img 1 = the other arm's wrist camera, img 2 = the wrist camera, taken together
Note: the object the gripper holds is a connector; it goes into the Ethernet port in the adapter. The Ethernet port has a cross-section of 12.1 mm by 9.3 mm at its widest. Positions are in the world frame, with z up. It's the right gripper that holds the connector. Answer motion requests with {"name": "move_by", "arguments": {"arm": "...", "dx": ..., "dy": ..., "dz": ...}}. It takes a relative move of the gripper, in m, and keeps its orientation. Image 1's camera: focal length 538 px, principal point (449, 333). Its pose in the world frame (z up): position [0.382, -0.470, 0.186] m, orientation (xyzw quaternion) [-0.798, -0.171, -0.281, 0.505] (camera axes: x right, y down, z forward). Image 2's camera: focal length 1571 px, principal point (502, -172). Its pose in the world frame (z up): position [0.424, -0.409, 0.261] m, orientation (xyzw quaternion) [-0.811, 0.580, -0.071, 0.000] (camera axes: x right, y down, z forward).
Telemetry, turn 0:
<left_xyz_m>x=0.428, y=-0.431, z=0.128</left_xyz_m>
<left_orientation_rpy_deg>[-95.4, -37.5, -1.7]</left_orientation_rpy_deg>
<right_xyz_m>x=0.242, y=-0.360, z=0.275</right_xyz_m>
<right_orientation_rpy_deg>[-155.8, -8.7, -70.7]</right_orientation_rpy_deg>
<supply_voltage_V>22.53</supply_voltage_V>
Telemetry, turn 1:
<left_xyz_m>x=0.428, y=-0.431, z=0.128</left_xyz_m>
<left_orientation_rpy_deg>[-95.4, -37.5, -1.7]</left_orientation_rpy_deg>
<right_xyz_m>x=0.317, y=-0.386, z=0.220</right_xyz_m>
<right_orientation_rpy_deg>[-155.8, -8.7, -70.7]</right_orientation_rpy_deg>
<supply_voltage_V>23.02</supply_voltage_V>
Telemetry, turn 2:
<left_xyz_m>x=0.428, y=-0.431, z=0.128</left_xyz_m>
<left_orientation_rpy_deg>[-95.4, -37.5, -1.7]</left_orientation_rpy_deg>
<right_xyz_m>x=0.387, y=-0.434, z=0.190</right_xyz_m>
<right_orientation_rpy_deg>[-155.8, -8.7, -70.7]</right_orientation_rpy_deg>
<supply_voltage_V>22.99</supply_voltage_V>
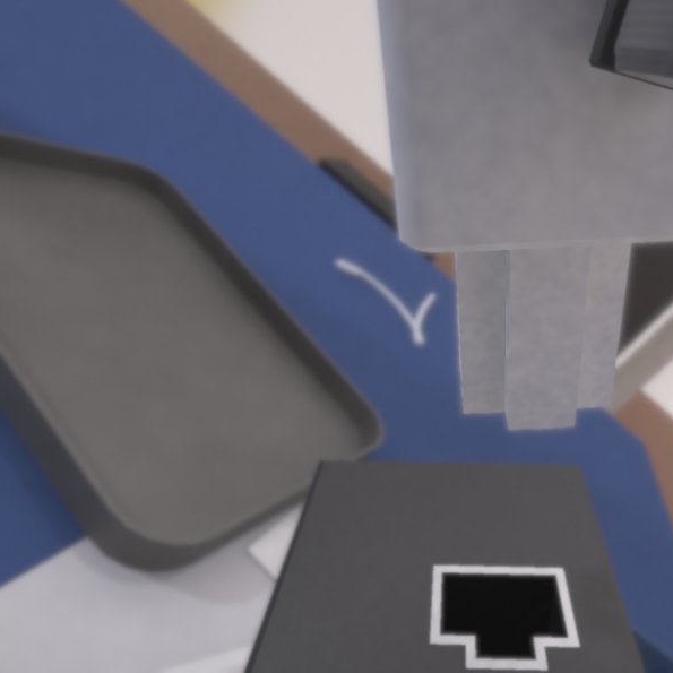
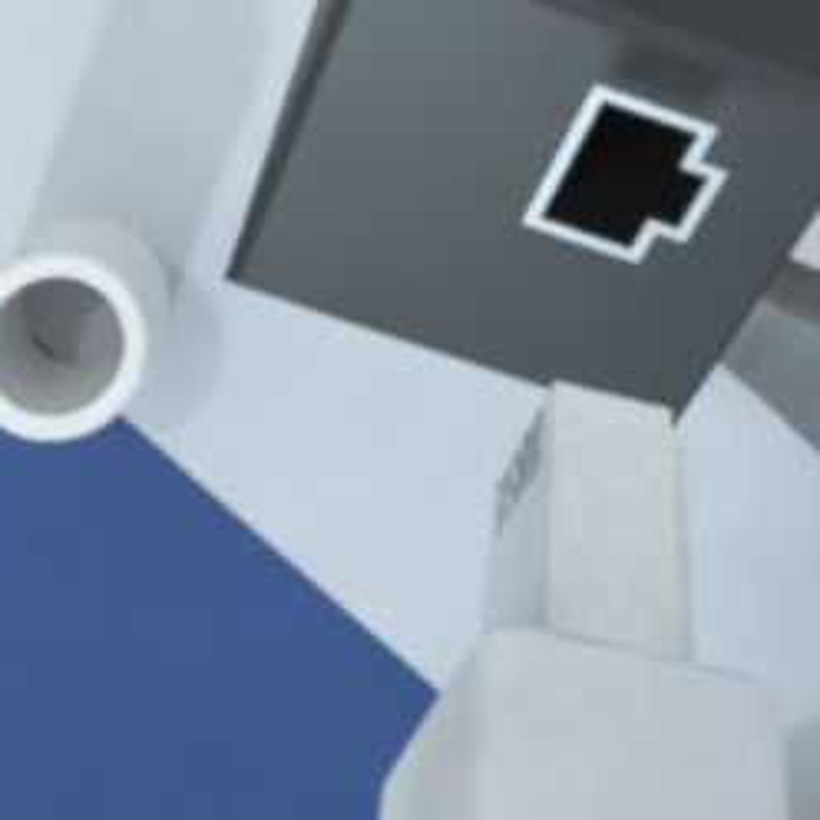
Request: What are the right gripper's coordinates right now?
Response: x=0.387, y=-0.434, z=0.190
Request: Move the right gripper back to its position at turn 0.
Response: {"name": "move_by", "arguments": {"arm": "right", "dx": -0.145, "dy": 0.074, "dz": 0.085}}
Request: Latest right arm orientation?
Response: [-155.8, -8.7, -70.7]
